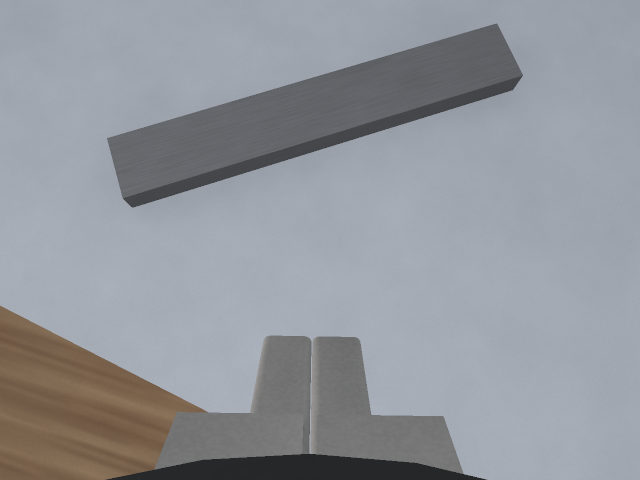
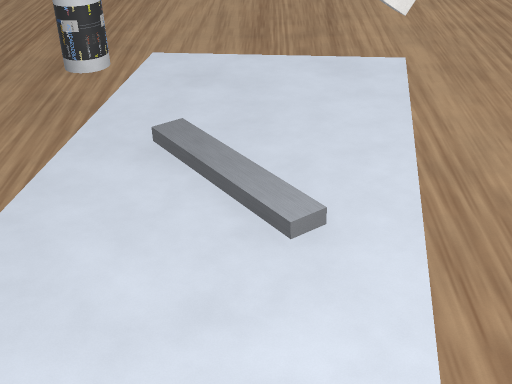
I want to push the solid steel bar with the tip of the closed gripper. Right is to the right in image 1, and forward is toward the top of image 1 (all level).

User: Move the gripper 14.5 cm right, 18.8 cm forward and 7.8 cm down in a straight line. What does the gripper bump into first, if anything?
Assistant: Nothing
